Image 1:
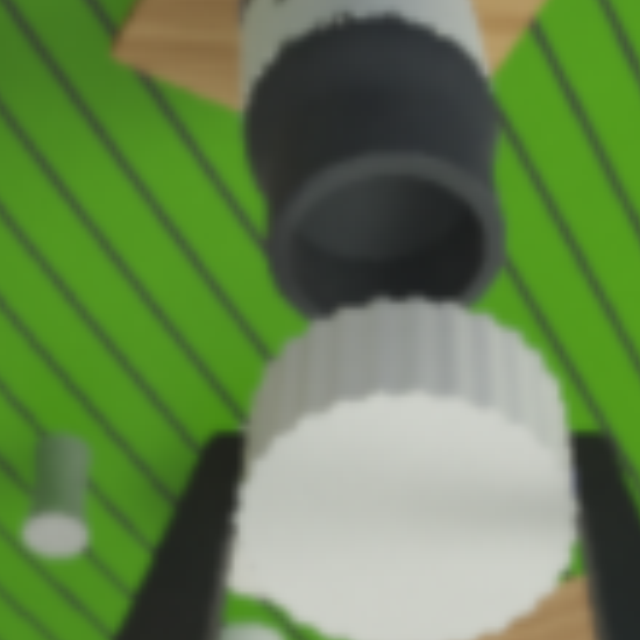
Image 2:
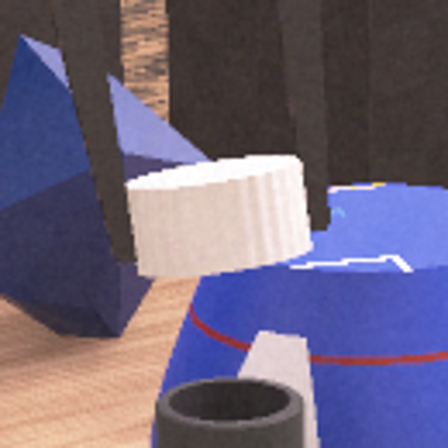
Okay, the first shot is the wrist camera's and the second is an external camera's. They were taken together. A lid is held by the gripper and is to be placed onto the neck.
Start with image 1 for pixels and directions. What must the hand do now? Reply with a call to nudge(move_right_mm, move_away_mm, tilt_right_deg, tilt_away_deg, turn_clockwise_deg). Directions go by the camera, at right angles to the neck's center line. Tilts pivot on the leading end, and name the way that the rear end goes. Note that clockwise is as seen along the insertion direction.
nudge(0.6, -1.0, 5, 10, 0)
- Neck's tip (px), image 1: [387, 253]
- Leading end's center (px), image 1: [407, 430]
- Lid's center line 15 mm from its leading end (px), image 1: [407, 509]
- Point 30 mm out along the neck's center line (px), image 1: [409, 412]
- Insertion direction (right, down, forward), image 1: [-0.10, -0.51, 0.86]
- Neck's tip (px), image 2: [229, 400]
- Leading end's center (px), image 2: [224, 259]
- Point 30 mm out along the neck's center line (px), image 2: [226, 267]
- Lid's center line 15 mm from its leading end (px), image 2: [214, 189]
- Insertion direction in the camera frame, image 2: [0.03, 0.89, 0.46]
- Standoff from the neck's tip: 32.0 mm
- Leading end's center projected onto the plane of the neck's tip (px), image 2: [228, 402]
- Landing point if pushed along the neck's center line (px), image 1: [384, 260]
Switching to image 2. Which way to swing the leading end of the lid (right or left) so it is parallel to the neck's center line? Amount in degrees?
Left, 6.7°
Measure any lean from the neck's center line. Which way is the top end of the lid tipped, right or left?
It's tipped left.
